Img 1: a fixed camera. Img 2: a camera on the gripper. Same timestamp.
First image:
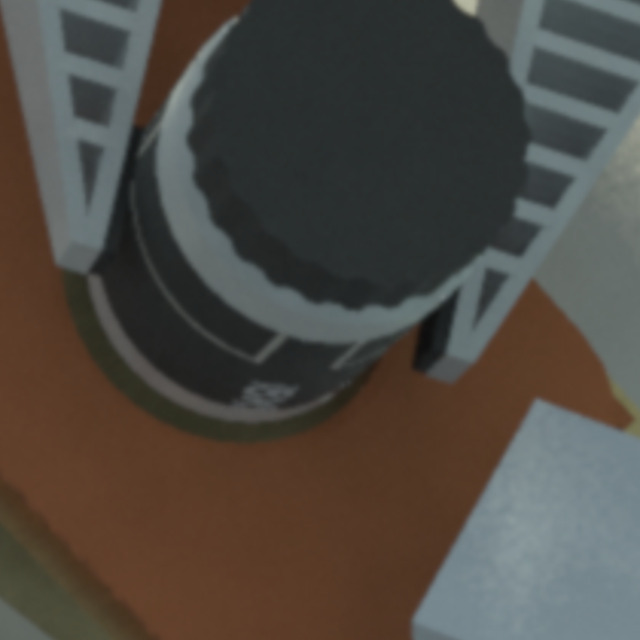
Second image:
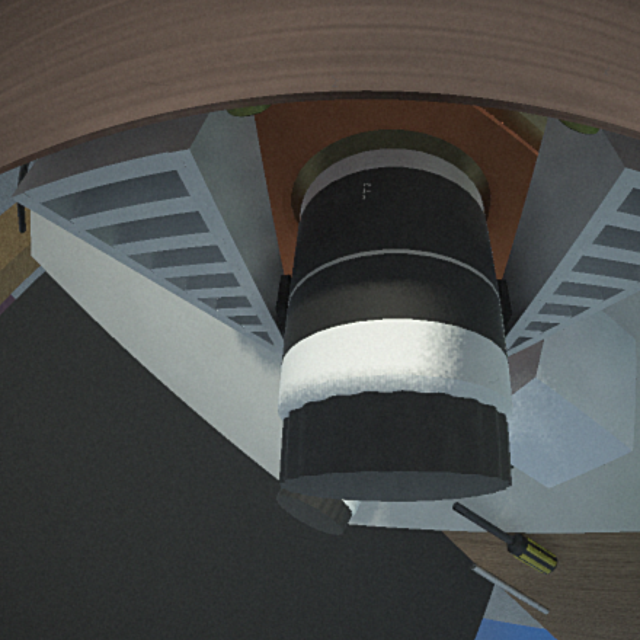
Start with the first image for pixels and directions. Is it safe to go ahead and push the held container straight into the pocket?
Yes. It's lined up and straight, so push it straight in.
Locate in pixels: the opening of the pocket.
[233, 273]
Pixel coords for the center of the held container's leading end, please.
[235, 275]
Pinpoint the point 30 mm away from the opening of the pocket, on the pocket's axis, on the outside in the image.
[289, 212]
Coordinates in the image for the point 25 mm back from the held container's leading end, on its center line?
[281, 225]
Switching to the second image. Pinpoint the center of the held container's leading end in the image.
[392, 213]
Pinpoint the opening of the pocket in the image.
[391, 212]
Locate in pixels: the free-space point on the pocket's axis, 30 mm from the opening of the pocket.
[393, 310]
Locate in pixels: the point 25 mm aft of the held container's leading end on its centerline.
[394, 292]
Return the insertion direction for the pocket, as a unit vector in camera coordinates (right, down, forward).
[0.01, -0.95, 0.30]
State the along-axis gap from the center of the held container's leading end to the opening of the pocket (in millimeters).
0.2
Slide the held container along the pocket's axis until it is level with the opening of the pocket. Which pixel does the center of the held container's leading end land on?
[392, 213]
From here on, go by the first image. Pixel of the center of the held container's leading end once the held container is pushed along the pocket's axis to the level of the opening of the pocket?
[235, 275]
